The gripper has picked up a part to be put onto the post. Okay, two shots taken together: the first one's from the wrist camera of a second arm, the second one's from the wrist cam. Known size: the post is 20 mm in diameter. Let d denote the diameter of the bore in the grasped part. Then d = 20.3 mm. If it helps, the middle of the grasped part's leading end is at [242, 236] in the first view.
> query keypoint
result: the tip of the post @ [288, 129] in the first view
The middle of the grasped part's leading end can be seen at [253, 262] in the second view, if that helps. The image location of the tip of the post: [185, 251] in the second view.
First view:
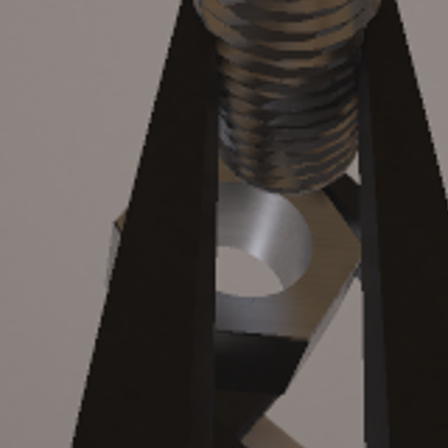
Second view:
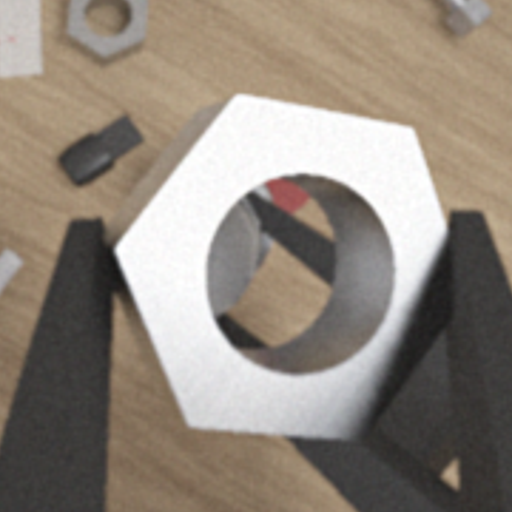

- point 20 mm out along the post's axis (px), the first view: [288, 196]
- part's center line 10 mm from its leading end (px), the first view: [231, 274]
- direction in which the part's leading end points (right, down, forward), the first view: [0.22, -0.73, -0.65]
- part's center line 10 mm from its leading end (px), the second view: [281, 269]
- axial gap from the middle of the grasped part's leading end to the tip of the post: 19 mm
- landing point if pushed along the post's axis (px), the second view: [256, 248]
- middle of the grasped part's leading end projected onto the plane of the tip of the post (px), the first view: [236, 178]

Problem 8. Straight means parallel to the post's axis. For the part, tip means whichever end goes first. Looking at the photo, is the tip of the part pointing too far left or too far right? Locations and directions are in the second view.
It's pointing too far left.

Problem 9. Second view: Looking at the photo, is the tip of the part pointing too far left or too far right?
It's pointing too far left.

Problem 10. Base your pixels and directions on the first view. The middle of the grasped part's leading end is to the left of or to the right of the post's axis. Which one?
left
